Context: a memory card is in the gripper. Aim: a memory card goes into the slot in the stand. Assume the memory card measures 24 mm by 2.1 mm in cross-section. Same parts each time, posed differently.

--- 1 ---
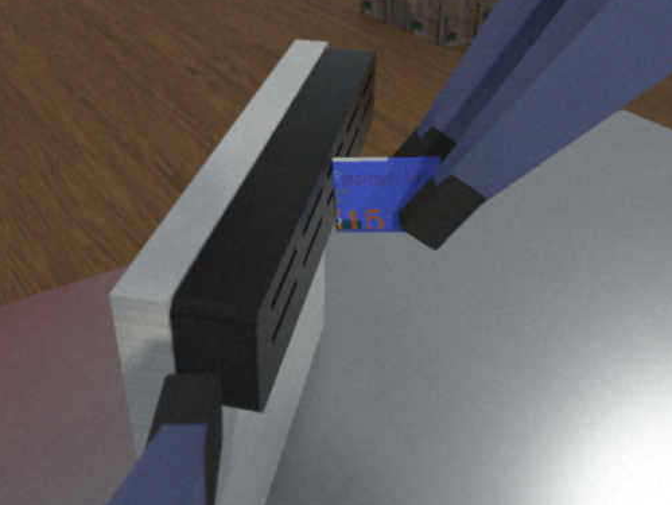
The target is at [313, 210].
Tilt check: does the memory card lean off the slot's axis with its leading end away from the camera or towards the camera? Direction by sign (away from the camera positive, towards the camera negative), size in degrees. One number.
-14.5
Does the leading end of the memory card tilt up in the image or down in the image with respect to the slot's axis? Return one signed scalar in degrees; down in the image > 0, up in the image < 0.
+6.9
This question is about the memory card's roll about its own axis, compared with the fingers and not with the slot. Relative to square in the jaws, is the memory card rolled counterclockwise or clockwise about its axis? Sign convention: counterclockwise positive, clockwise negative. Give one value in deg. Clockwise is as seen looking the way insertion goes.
+28.7

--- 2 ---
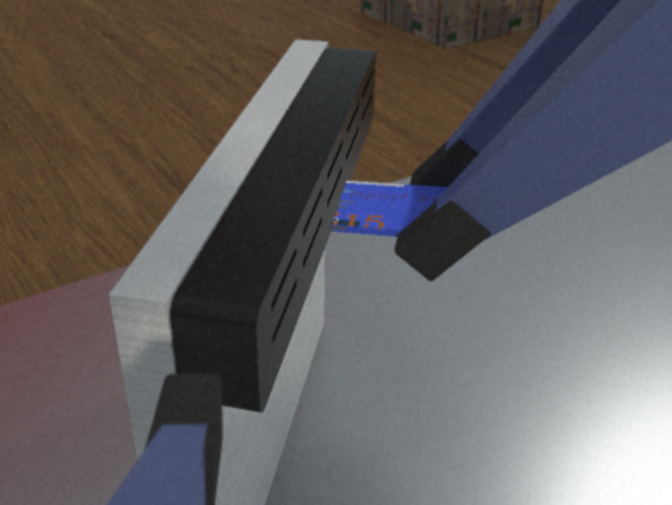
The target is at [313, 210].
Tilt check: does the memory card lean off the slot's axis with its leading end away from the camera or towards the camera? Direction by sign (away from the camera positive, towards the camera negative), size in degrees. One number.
+0.2
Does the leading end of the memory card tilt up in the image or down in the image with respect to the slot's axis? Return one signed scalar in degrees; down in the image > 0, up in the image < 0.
+2.2
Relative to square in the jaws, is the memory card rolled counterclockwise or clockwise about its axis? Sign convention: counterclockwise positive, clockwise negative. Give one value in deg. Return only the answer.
0.0

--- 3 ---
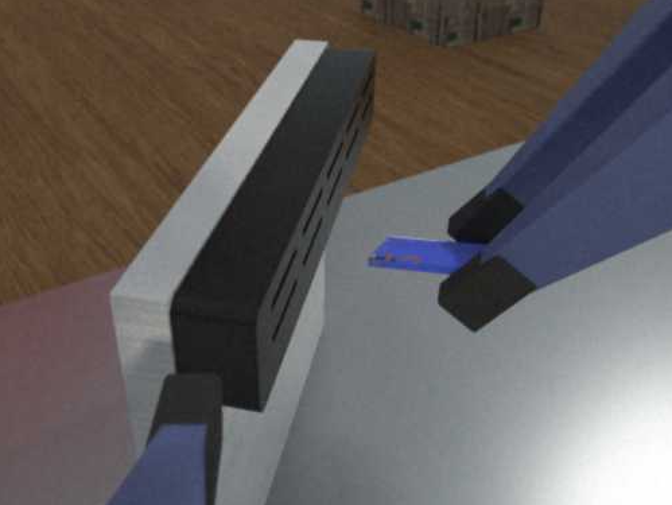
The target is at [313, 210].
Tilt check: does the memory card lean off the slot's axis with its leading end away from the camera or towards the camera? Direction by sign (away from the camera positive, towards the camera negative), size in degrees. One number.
+7.8
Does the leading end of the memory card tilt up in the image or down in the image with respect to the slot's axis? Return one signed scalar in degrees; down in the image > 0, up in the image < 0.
+1.7
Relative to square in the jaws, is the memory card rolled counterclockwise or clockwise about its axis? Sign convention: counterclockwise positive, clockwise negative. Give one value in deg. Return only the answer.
-17.5

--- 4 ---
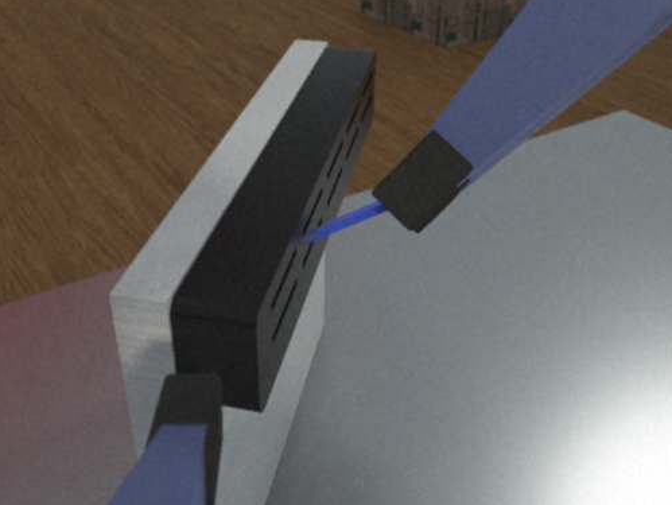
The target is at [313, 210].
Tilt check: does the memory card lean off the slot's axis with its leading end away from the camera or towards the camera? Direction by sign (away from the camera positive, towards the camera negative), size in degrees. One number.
+17.4
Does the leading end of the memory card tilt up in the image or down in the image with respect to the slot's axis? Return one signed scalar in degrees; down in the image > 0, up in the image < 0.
+26.9
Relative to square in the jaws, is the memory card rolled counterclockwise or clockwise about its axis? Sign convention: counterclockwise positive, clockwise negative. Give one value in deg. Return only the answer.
+8.4
